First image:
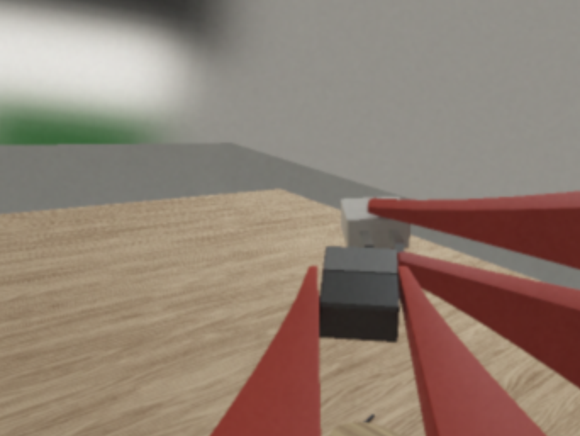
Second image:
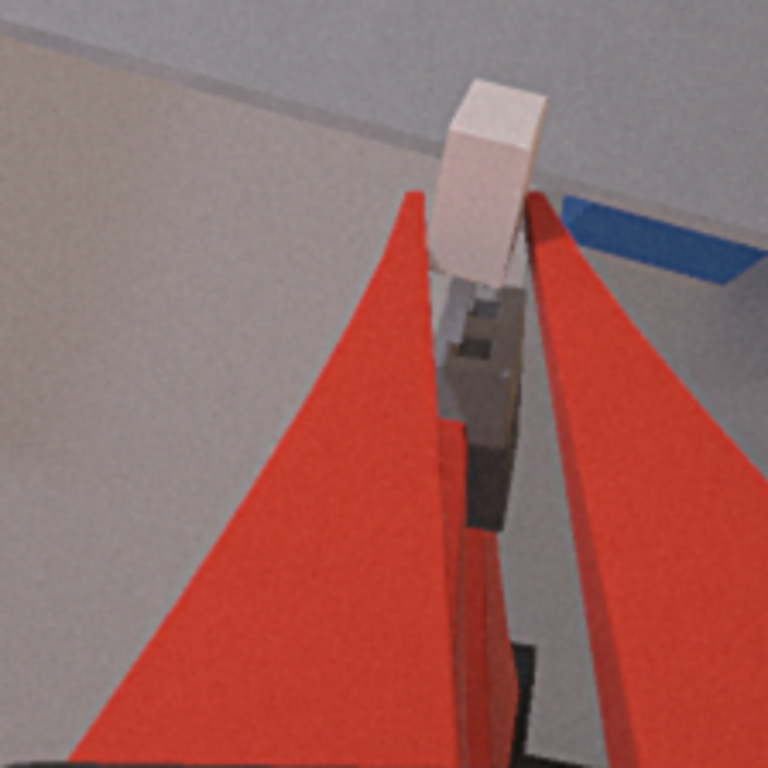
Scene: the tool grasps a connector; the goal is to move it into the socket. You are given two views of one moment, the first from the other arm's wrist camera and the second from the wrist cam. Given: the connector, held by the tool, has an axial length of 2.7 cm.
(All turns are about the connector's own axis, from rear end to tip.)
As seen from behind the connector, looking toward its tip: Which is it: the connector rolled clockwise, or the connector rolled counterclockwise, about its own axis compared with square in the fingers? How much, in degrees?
Clockwise, 13 degrees

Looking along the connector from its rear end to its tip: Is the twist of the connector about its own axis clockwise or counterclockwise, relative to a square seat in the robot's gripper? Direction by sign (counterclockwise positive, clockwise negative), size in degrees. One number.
-13

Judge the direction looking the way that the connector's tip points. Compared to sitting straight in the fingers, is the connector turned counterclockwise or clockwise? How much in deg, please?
Clockwise, 13 degrees

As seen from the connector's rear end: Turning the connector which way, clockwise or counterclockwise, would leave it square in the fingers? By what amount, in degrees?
Counterclockwise, 13 degrees
